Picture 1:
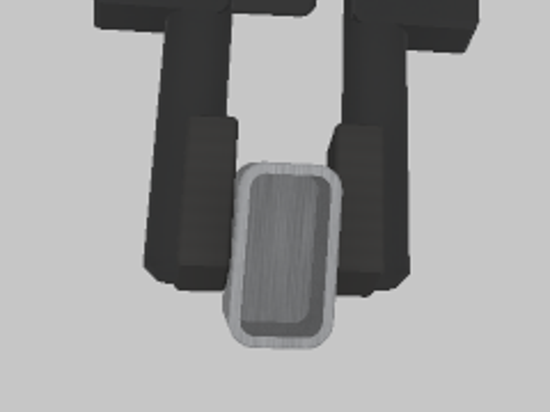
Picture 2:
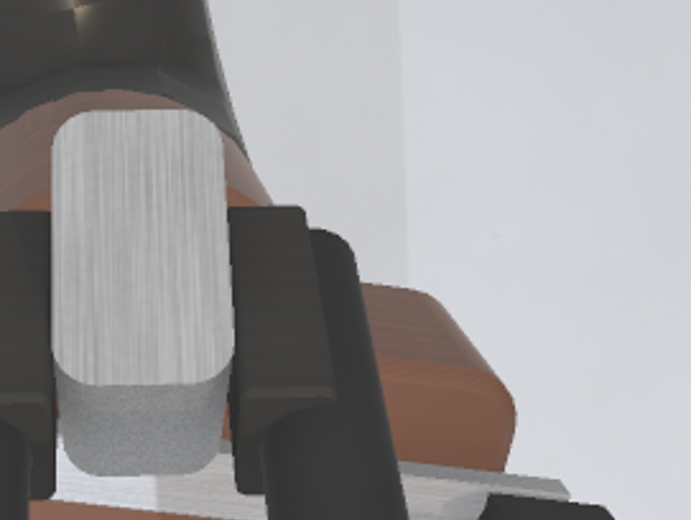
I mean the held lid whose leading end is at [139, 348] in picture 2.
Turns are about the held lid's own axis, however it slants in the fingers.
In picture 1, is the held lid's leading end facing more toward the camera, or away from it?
Toward

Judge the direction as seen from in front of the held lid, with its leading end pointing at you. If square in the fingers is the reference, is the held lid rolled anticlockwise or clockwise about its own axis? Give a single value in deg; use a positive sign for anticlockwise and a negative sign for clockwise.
0

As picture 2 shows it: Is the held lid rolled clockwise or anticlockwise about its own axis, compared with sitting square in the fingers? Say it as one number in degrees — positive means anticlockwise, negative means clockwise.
0
